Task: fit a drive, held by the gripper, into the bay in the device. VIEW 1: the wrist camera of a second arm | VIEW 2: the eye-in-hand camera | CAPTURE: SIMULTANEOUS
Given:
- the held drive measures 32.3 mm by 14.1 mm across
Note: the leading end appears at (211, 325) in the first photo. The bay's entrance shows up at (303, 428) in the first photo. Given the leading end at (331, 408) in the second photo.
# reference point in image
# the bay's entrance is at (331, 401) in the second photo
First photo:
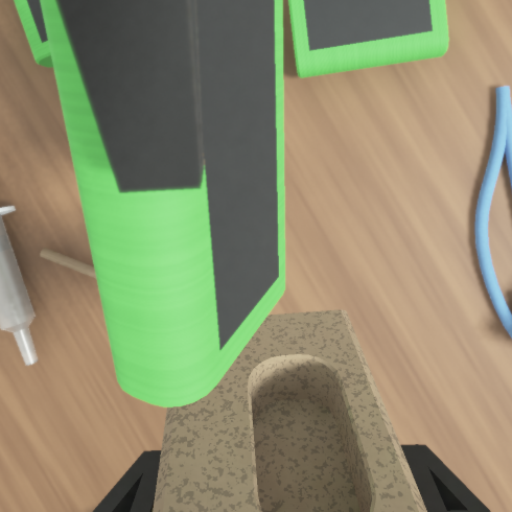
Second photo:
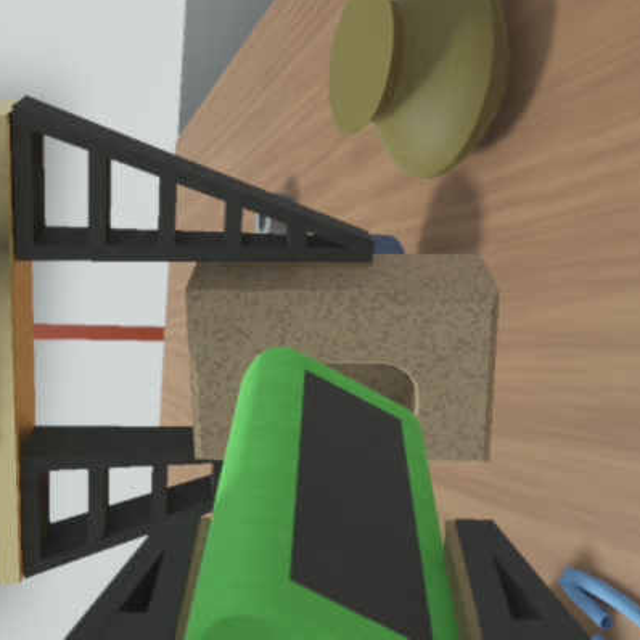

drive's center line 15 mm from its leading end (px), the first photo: (204, 237)
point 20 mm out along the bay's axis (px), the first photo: (304, 334)
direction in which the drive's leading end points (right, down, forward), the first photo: [0.03, 0.92, 0.40]
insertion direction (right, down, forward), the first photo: [0.03, 0.92, 0.39]
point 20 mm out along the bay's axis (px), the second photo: (332, 465)
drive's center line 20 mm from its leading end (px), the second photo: (331, 490)
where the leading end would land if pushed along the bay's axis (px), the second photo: (330, 340)
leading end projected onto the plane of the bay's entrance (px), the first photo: (221, 436)

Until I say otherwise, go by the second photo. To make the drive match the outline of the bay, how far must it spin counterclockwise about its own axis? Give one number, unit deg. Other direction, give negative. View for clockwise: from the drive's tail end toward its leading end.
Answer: 30

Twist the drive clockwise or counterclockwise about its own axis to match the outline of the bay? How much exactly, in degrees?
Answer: 30 degrees counterclockwise

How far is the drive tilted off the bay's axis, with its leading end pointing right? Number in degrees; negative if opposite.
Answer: 1

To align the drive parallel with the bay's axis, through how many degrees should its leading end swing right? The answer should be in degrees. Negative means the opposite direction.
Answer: -1

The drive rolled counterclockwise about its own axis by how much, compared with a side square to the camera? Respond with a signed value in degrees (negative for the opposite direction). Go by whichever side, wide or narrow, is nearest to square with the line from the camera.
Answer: -30

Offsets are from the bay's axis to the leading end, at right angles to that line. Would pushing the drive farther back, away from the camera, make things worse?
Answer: No

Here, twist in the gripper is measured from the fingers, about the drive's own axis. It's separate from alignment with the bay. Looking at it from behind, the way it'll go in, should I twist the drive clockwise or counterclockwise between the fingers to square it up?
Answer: counterclockwise

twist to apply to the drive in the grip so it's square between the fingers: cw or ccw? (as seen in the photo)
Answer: ccw

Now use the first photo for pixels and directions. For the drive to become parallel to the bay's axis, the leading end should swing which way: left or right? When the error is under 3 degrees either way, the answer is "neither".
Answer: neither

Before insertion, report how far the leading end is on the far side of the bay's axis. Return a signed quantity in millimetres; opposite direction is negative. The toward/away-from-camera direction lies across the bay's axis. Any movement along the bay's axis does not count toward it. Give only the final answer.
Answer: -0.7
